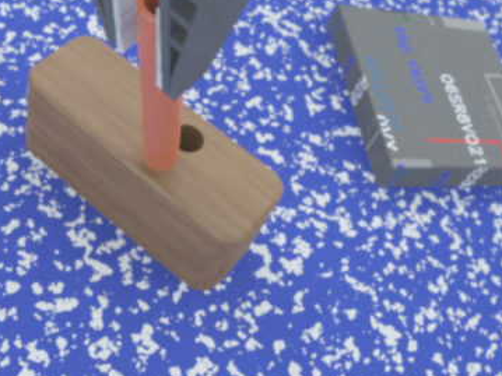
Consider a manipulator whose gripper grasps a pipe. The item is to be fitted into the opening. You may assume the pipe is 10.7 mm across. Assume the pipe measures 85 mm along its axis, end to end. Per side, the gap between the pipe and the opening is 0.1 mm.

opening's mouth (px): x=187, y=138
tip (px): x=161, y=154
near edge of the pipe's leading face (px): x=155, y=170
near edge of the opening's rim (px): x=183, y=151
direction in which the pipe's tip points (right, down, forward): [-0.02, 0.42, 0.91]
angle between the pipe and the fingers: 0 degrees
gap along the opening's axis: 1.7 mm
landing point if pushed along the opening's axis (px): x=160, y=157
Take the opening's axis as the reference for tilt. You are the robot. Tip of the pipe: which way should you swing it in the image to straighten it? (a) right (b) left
b
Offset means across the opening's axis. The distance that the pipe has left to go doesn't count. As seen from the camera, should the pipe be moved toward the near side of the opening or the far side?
far
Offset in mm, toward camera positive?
10.6 mm
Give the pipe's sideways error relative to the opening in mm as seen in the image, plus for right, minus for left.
-6.2 mm
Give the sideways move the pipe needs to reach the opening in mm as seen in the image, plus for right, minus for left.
+6.2 mm
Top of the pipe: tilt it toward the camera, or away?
Away
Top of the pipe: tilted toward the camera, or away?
Toward
